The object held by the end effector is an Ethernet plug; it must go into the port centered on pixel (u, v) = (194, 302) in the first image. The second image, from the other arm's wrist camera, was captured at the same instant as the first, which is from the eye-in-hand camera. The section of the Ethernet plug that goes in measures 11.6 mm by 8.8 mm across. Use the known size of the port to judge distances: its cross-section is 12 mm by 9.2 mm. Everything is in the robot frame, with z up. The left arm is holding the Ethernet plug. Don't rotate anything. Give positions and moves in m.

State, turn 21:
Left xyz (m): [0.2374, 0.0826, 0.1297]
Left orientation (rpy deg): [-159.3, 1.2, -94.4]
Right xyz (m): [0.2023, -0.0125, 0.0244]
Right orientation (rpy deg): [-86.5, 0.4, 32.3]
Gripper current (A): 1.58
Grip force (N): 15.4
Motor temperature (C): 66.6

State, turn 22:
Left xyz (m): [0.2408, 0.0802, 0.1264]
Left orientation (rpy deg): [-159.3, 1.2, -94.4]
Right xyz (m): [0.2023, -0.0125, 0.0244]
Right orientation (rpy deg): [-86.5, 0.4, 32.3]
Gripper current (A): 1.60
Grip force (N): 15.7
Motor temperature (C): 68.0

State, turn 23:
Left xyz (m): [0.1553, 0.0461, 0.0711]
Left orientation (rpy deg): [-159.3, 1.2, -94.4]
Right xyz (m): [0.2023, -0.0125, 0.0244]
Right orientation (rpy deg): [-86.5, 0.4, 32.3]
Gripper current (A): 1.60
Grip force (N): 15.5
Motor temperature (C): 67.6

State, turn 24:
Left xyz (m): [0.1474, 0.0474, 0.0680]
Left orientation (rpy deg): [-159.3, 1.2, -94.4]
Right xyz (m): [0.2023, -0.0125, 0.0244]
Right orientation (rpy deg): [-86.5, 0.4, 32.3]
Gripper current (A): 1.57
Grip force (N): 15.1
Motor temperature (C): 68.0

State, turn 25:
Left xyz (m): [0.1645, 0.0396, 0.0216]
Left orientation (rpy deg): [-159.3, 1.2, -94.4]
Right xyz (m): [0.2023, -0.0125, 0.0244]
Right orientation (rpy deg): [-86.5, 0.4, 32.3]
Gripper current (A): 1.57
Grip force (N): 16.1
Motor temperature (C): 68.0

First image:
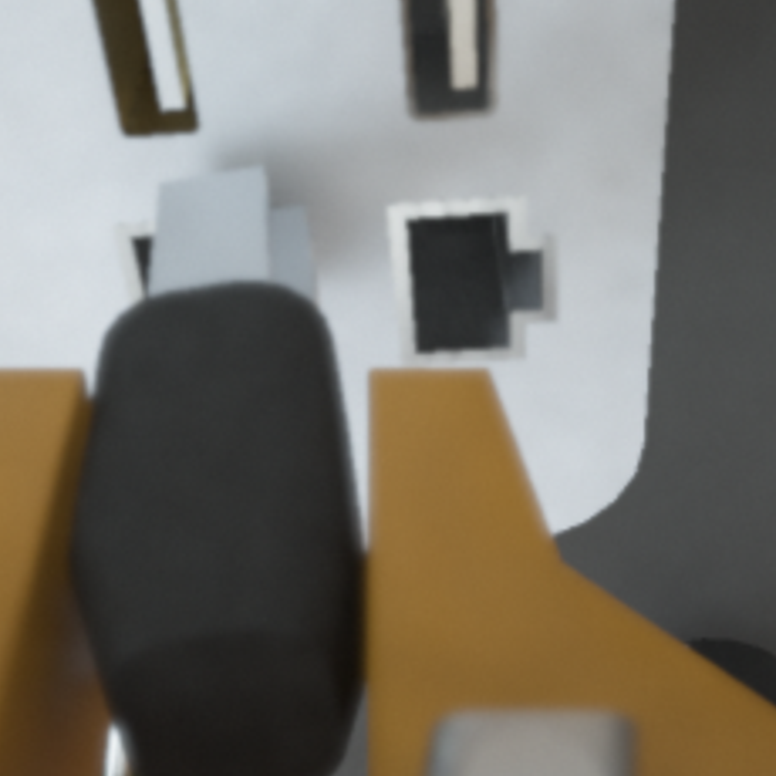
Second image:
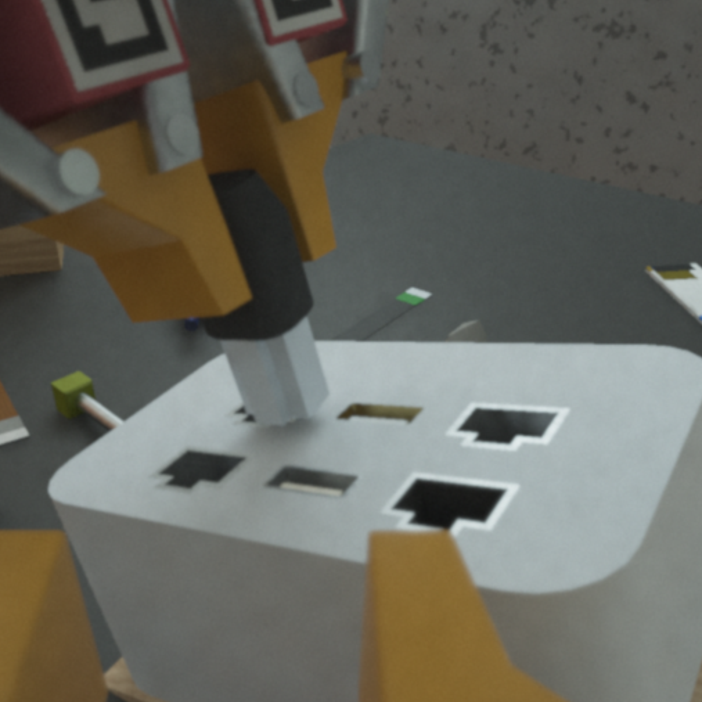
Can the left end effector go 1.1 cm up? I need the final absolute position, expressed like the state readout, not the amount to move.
[0.1645, 0.0396, 0.0326]

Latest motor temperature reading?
68.0 C
